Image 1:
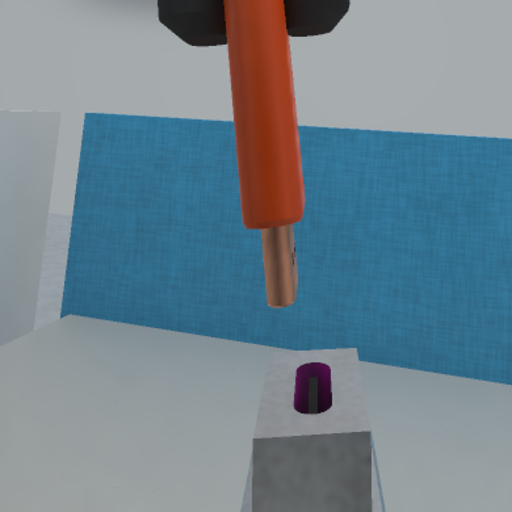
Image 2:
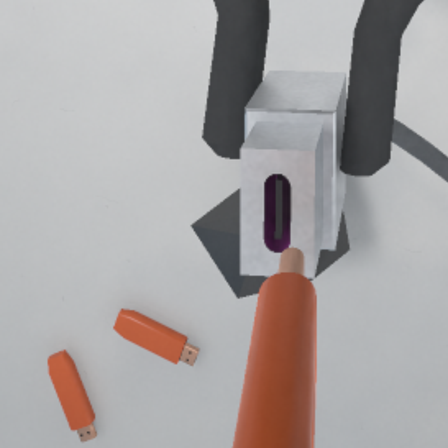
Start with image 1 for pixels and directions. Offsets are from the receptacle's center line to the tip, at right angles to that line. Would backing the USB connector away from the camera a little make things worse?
Yes

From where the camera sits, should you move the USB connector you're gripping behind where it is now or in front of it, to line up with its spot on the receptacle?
In front

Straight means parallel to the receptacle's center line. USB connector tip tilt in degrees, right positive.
6

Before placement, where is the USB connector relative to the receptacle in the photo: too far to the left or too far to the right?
It's too far to the left.

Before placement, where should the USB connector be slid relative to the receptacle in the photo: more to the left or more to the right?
It should be slid more to the right.

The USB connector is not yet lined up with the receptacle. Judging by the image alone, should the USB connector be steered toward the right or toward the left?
Toward the right
